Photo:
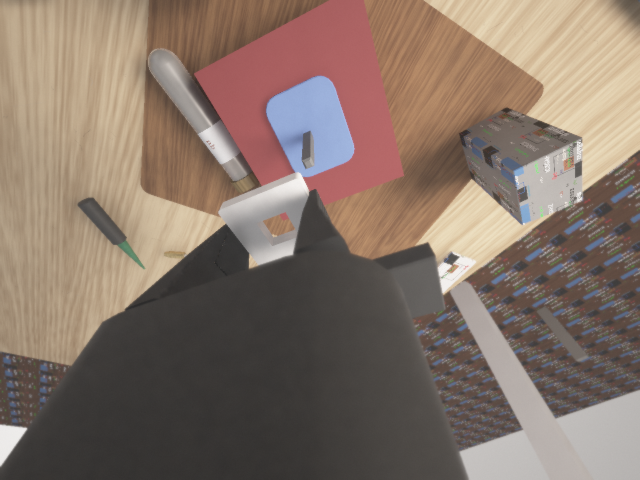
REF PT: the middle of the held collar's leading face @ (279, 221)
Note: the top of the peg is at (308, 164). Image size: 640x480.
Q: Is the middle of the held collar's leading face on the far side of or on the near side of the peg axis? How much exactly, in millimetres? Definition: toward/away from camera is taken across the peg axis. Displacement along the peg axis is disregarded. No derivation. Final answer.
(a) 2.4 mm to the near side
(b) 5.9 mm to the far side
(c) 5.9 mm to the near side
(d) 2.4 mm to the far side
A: b

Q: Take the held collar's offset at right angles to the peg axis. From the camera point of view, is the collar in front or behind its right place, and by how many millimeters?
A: Behind, 5.9 mm

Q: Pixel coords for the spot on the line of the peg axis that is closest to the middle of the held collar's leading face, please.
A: (307, 213)

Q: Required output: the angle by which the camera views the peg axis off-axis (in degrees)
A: 22

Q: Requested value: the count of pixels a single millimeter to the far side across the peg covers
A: 1.5

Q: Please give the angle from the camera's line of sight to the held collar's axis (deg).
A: 34

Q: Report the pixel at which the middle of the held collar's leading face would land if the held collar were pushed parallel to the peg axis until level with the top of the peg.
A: (287, 170)

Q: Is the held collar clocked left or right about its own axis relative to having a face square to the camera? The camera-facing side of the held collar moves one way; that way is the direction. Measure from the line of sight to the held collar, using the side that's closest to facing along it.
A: left

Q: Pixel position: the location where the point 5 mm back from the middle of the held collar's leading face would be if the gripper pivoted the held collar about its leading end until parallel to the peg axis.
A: (278, 227)

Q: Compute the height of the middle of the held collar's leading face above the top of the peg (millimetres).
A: 59.2

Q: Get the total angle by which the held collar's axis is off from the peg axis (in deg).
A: 0
